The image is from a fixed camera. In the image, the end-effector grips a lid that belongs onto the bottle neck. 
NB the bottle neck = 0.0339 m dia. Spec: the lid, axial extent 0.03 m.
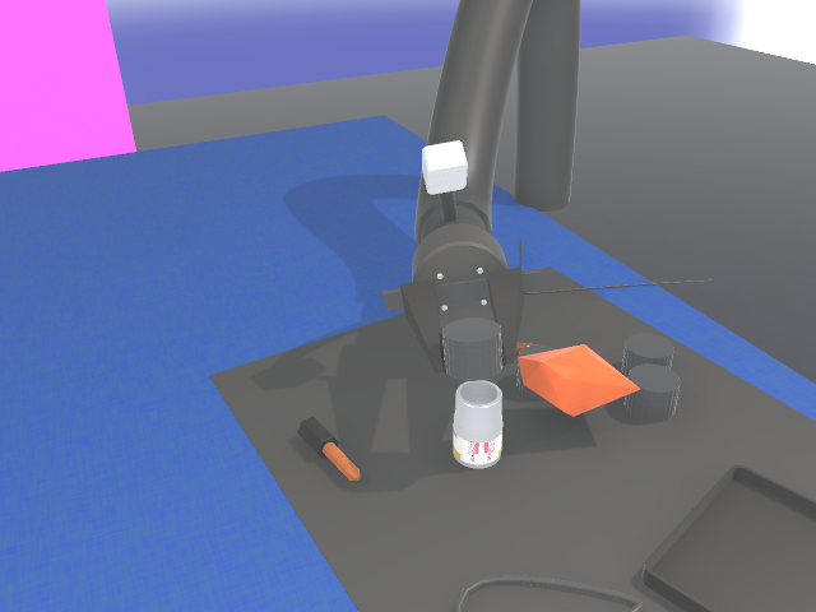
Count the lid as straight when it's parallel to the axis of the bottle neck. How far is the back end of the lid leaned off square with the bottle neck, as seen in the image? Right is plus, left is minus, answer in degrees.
-4°
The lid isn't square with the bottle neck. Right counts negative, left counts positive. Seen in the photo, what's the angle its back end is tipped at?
4°
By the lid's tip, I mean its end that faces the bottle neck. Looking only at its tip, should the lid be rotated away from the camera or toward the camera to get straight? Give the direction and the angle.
Away from the camera, 7°
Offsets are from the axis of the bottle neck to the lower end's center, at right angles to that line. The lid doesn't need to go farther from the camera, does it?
Yes, it does.
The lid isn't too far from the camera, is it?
No, it isn't.
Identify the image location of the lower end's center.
(473, 367)
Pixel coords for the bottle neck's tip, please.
(479, 392)
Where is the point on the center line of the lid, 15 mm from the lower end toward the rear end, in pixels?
(472, 348)
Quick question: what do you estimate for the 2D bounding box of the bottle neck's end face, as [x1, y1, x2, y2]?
[456, 379, 501, 406]
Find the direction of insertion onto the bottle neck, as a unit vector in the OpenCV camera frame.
[0.02, 0.87, 0.50]
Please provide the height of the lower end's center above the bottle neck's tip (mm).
27 mm
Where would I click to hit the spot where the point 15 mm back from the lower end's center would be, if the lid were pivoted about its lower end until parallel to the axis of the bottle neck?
(474, 349)
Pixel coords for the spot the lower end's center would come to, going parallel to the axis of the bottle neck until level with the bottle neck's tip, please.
(472, 398)
